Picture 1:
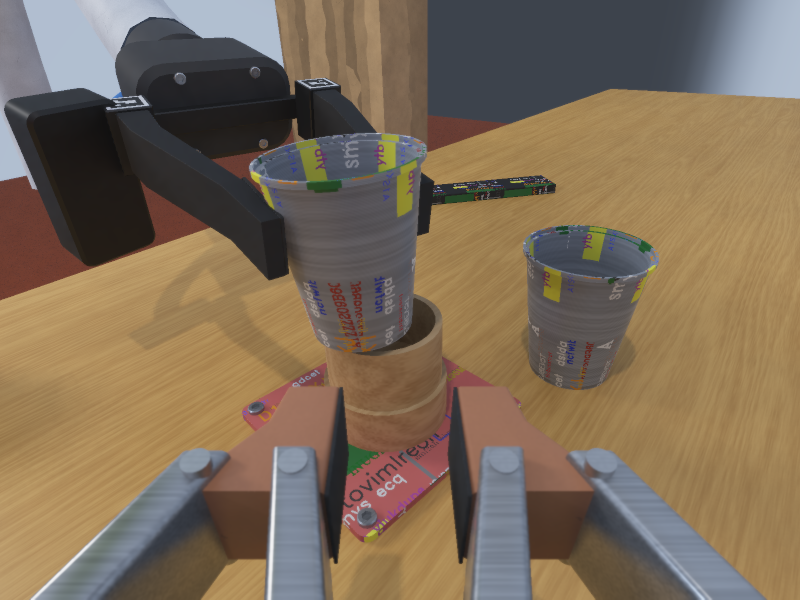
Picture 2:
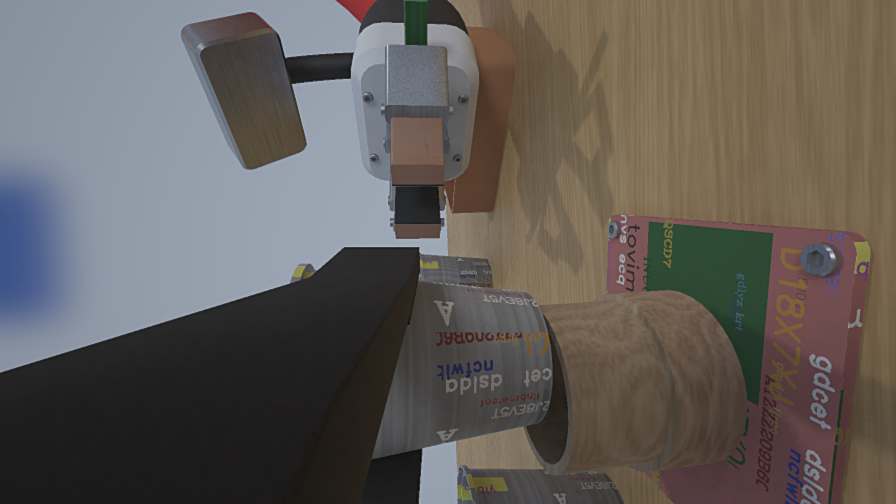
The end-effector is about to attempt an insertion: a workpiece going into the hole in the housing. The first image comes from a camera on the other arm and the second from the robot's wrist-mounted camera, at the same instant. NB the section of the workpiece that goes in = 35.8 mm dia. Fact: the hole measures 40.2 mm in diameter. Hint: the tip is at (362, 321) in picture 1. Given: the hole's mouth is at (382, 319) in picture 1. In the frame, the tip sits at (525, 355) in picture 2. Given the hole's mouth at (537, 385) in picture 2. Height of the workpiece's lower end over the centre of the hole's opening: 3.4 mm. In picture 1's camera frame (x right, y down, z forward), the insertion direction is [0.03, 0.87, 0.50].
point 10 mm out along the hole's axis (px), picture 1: (380, 296)
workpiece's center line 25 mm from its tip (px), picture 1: (353, 260)
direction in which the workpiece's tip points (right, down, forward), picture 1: [0.08, 0.85, 0.51]
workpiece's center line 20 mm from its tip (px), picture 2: (455, 358)
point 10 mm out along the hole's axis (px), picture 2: (503, 389)
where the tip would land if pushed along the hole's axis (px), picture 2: (537, 354)
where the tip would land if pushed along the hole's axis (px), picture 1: (363, 329)
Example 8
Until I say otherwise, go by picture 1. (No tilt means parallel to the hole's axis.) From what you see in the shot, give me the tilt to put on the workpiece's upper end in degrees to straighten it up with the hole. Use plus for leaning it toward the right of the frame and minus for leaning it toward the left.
3°
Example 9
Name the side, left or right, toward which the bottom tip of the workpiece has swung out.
right
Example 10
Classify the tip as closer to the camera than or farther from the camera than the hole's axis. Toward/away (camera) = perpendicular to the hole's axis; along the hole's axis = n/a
closer
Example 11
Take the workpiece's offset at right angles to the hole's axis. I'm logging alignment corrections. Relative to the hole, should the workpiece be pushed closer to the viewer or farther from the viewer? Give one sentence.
It should be pushed farther from the viewer.
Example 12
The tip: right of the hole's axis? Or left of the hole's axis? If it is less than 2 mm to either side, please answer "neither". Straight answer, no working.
left
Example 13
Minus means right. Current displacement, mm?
7 mm
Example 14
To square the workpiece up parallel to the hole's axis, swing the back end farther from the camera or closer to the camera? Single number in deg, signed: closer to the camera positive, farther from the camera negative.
-1
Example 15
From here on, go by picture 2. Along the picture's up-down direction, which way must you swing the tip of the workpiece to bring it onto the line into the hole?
Upward
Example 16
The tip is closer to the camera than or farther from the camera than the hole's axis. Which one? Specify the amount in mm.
4 mm closer
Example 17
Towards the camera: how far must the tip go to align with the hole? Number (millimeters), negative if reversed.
-4
